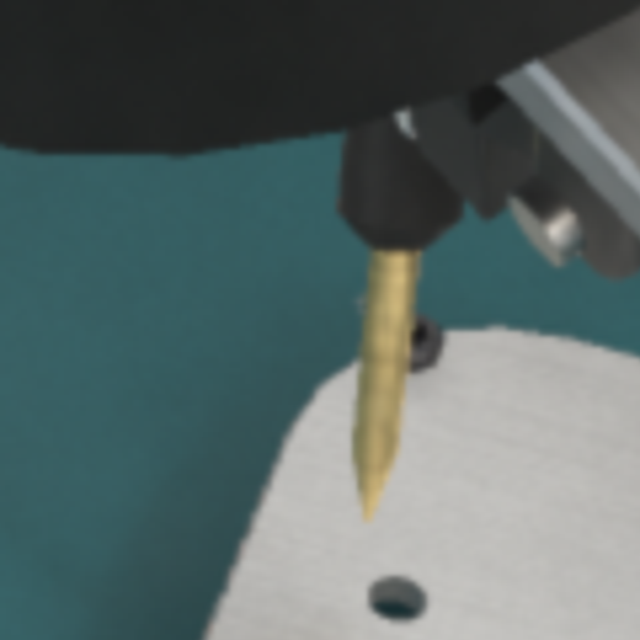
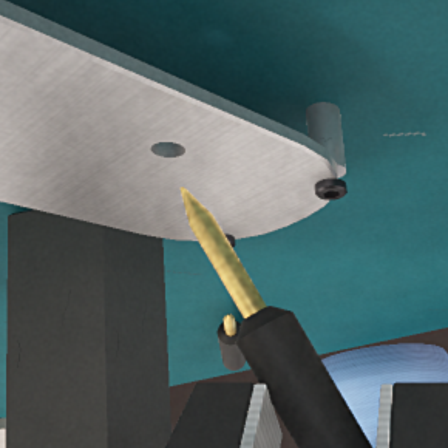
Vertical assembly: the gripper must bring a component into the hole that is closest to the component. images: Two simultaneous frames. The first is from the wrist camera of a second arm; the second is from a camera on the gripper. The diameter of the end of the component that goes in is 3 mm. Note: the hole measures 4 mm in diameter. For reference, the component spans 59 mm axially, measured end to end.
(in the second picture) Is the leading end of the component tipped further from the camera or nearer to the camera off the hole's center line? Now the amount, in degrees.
nearer, 7°
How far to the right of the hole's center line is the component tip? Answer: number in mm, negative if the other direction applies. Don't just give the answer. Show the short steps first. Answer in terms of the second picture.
Leading end at [181, 187], hole at [168, 149]
Gap along the axis ≈ 6.3 mm
Pushed straight in, it lands at [179, 139]
Its miss has a component of 11.7 px to the right
Scale that way ≈ 8.88 px/mm
Offset = 11.7 / 8.88 = 1.3 mm
Answer: 1.3
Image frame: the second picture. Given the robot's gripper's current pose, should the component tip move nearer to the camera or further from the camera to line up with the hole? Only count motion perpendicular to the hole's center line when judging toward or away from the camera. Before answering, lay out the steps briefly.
The second picture: leading end at [181, 187], hole at [168, 149]
The first picture: leading end at [367, 521], hole at [397, 599]
Let g be the gap along the axis, d the offset away from the second picture's camera, and s the offset to the right in the second picture
s ≈ 1.3 mm
In the second picture it looks 4.2 mm out along the axis: 0.88 g + 0.47 d = 4.2
In the first picture it looks -3.0 mm across the axis (right is positive): 0.86 d - 0.5 s = -3.0
Solving: g = 6.2 mm, d = -2.7 mm
Answer: further
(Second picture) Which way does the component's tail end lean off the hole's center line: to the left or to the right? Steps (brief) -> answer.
Leading end at [181, 187]
30 mm back along its center line: [311, 407]
If it were straight, that would be at [195, 443]
The difference has a component of 121.5 px to the right
At about 9.1 px/mm, that's 121.5 / 9.1 = 13.4 mm
Its tail end leans asin(13.4 / 30) = 27° that way, so its leading end points to the left
Answer: right
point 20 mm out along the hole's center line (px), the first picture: [455, 362]
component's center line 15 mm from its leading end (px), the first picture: [392, 280]
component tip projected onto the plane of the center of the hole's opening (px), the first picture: [351, 591]
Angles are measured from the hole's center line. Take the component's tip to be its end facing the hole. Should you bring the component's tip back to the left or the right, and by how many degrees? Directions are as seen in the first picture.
The left, 7°
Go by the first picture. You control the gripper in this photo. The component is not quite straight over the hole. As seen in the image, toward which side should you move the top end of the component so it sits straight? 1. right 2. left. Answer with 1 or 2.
1
